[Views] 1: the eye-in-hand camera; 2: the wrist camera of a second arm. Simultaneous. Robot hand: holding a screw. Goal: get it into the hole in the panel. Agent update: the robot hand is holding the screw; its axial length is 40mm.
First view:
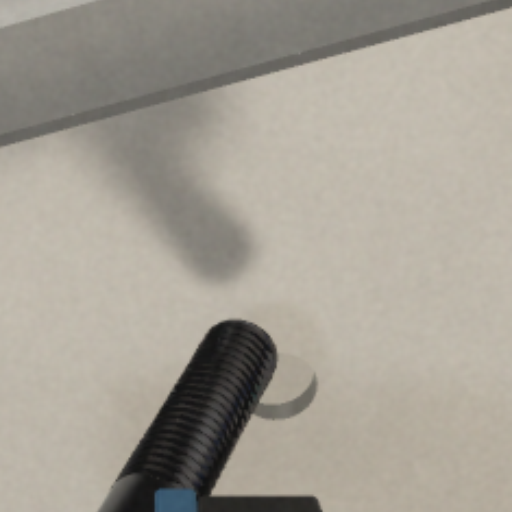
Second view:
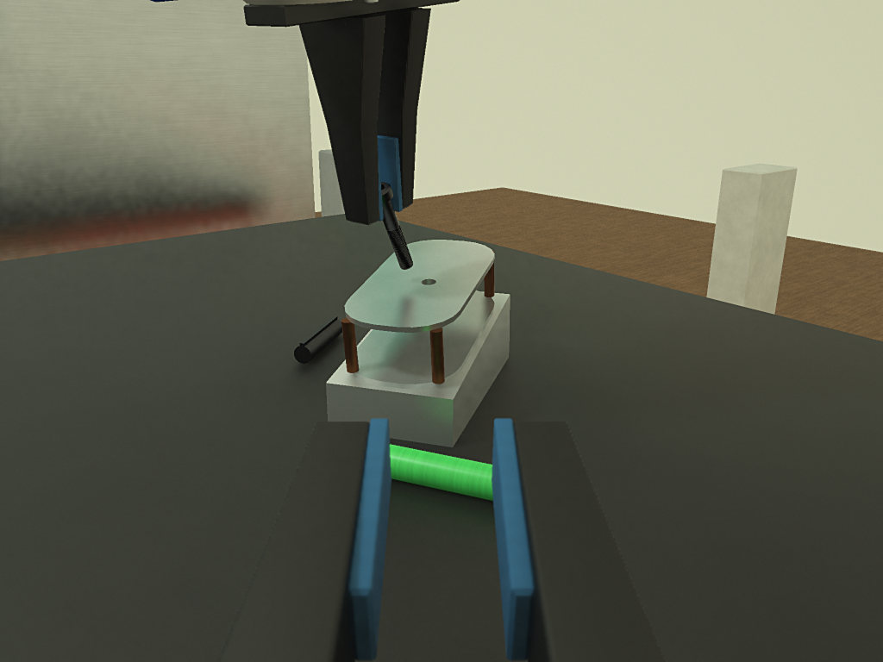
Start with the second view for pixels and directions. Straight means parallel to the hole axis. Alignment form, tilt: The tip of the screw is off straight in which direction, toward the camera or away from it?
The tip is off straight by 17° away from the camera.
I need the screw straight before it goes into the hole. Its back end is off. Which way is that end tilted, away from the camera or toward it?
Toward the camera.
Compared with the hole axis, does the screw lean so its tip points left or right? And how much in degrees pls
right, 13 degrees
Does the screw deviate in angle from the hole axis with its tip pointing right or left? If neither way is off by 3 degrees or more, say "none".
right
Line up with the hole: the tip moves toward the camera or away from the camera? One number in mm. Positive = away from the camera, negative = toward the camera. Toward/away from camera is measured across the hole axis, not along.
-2
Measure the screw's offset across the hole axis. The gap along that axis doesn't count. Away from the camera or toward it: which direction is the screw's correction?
Toward the camera.
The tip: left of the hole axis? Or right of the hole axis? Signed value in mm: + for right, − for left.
-9
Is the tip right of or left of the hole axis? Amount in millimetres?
left, 9 mm
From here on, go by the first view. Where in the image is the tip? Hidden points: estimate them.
(241, 351)
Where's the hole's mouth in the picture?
(277, 387)
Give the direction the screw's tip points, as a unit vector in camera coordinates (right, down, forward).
[0.36, -0.46, 0.81]
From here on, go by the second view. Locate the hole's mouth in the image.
(428, 282)
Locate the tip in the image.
(406, 265)
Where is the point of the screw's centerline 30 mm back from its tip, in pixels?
(386, 208)
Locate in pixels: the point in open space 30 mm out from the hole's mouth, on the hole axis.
(425, 214)
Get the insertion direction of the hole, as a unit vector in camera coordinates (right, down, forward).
[0.04, 0.89, 0.45]
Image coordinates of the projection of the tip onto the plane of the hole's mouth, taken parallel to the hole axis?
(407, 281)
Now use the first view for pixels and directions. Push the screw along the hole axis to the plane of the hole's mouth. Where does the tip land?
(232, 301)
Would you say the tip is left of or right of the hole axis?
left
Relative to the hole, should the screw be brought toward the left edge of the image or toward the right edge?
It should be brought toward the right edge.
